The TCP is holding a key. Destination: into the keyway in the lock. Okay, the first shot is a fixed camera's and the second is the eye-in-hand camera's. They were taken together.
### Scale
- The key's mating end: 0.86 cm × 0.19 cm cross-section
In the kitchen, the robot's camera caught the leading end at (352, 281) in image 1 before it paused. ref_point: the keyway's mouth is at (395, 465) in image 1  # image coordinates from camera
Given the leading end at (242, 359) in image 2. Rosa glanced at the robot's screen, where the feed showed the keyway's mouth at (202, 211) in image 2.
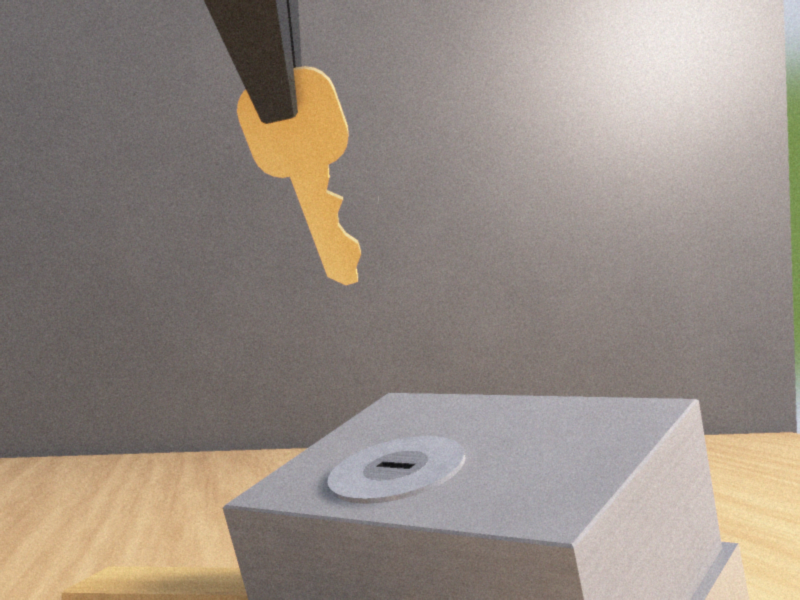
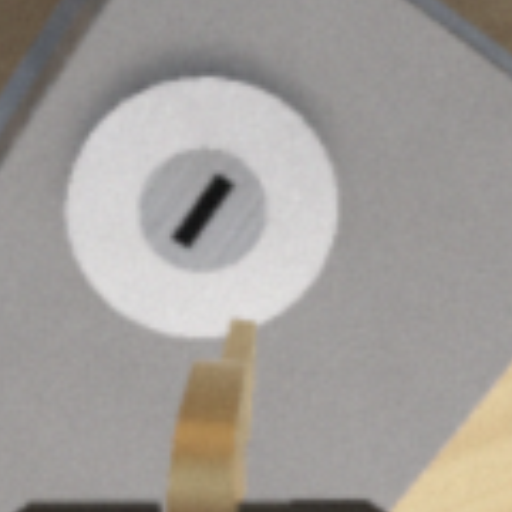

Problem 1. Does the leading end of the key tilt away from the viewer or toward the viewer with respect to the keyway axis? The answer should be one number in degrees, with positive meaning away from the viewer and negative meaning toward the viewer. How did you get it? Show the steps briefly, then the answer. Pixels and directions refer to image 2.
Leading end at (242, 359)
20 mm back along its center line: (226, 452)
If it were straight, that would be at (267, 479)
The difference has a component of 32.3 px toward the viewer
At about 13.15 px/mm, that's 32.3 / 13.15 = 2.5 mm
Its tail end leans asin(2.5 / 20) = 7° that way, so its leading end points away from the viewer
Answer: 7
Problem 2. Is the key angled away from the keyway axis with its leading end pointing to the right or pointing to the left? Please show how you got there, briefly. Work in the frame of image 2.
Leading end at (242, 359)
20 mm back along its center line: (226, 452)
If it were straight, that would be at (267, 479)
The difference has a component of 34.6 px to the left
At about 15.03 px/mm, that's 34.6 / 15.03 = 2.3 mm
Its tail end leans asin(2.3 / 20) = 7° that way, so its leading end points to the right
Answer: Right
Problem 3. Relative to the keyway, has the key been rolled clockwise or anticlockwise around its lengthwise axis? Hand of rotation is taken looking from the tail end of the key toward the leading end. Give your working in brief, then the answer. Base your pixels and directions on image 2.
Across its leading end, its midline runs from (230, 359) to (254, 360)
Matched to the keyway, that would run from (233, 353) to (252, 366)
So it's rolled about 33° anticlockwise
Answer: Anticlockwise
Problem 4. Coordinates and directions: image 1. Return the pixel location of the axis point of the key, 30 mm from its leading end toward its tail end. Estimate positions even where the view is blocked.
(302, 148)
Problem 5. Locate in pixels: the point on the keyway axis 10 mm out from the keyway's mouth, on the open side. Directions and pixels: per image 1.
(385, 423)
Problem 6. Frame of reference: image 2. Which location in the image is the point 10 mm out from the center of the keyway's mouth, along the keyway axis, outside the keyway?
(208, 239)
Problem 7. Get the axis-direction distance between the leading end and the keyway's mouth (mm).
41.8 mm
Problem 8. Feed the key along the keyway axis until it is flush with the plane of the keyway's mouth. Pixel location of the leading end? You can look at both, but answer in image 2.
(211, 210)
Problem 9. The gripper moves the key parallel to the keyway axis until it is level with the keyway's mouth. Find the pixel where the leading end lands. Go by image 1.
(395, 463)
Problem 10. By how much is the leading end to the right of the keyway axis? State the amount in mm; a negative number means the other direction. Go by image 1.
0.0
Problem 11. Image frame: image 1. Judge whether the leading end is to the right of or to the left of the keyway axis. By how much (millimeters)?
0.0 mm
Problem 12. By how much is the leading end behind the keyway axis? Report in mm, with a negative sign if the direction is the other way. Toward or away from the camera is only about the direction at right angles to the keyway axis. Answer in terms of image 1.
1.0
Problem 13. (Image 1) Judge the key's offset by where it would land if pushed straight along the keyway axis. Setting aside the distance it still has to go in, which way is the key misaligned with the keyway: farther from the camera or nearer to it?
Farther
